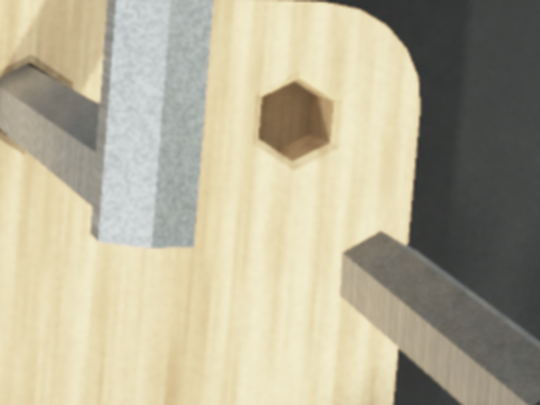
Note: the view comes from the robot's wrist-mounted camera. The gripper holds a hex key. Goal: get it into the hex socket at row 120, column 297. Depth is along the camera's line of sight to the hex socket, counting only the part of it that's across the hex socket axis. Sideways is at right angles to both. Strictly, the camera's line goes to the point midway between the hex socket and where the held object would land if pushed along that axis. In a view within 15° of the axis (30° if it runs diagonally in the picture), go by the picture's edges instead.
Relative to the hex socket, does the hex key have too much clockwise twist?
No.
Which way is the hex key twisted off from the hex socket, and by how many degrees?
Counterclockwise, 3°
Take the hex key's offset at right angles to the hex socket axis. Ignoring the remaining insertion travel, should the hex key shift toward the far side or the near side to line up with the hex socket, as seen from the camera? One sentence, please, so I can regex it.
It should shift toward the near side.
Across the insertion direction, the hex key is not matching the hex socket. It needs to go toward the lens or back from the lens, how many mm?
Toward the lens, 5.0 mm.
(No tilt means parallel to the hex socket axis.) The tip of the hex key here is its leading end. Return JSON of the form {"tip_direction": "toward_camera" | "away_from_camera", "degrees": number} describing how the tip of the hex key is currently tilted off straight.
{"tip_direction": "toward_camera", "degrees": 4}
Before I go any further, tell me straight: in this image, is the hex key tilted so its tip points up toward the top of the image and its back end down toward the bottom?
Yes
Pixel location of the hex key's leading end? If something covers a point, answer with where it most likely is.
[376, 272]
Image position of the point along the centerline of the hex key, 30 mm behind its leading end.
[489, 363]
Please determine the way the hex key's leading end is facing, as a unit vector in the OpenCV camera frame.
[-0.06, -0.21, 0.98]
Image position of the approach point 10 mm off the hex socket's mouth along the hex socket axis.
[321, 129]
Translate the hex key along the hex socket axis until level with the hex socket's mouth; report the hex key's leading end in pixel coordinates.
[295, 225]
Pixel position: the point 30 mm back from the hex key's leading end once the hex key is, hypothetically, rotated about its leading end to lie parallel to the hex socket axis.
[478, 330]
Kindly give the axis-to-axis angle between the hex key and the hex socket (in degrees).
6°
